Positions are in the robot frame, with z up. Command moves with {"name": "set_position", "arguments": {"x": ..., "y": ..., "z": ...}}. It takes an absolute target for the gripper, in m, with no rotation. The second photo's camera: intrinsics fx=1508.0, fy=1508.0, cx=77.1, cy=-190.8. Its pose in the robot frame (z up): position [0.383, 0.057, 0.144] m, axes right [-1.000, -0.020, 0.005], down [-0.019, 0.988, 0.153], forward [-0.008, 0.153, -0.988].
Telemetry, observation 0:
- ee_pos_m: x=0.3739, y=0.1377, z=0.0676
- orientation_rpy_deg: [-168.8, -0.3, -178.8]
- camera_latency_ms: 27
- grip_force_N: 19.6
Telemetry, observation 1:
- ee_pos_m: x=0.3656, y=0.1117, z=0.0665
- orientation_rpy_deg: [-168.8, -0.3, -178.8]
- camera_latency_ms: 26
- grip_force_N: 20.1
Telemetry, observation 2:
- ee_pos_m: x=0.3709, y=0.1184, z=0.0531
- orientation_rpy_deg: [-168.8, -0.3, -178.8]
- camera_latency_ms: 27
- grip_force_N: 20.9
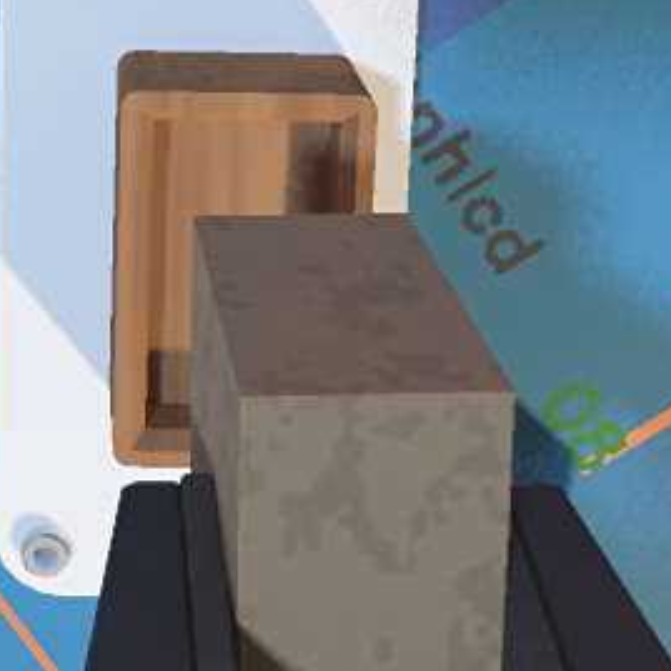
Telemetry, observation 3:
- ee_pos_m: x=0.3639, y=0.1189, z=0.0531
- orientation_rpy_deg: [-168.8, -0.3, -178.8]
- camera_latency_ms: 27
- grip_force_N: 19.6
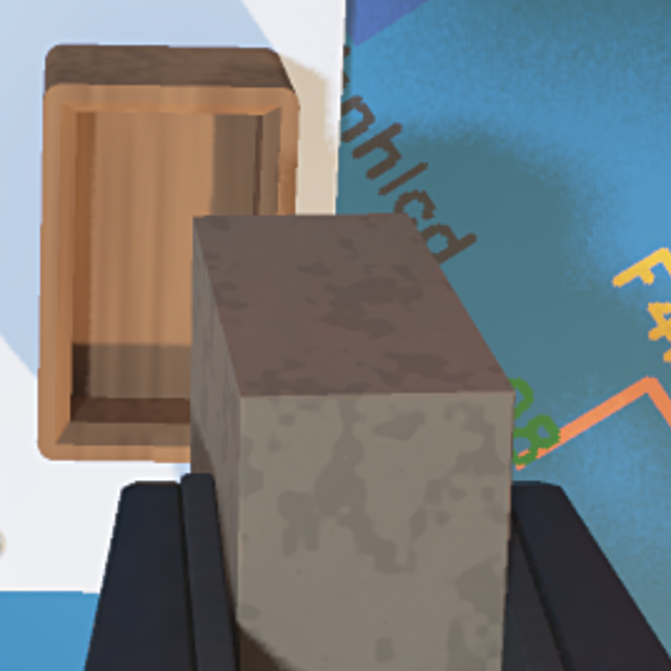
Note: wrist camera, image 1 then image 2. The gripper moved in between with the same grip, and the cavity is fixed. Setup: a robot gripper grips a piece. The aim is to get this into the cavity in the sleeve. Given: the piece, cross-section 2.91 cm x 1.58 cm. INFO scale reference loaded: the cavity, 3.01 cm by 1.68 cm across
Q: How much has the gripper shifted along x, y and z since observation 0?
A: x=-0.0100, y=-0.0188, z=-0.0145
